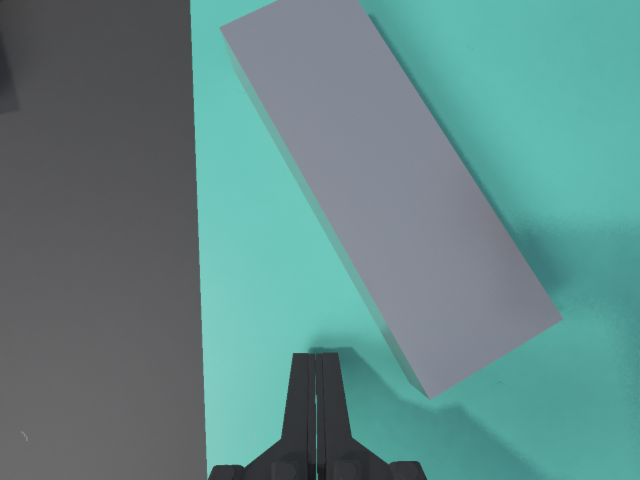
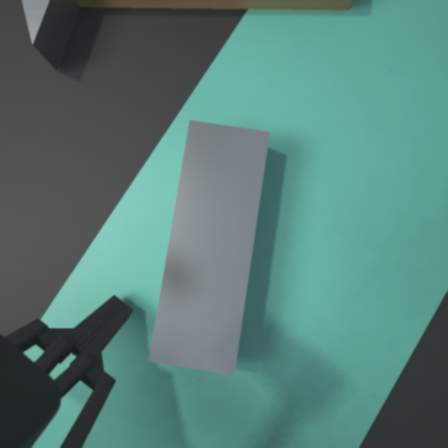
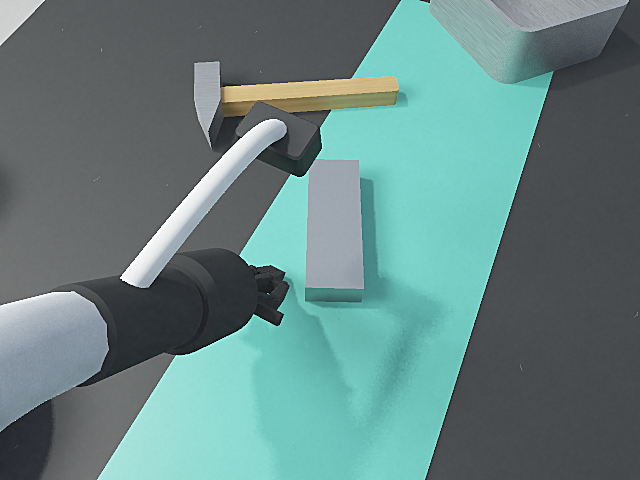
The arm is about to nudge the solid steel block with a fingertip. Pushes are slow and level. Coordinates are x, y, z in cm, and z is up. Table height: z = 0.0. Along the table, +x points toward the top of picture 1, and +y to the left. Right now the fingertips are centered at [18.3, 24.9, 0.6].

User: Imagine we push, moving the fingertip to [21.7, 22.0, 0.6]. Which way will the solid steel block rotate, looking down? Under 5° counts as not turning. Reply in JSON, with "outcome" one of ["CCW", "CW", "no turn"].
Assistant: {"outcome": "CCW"}
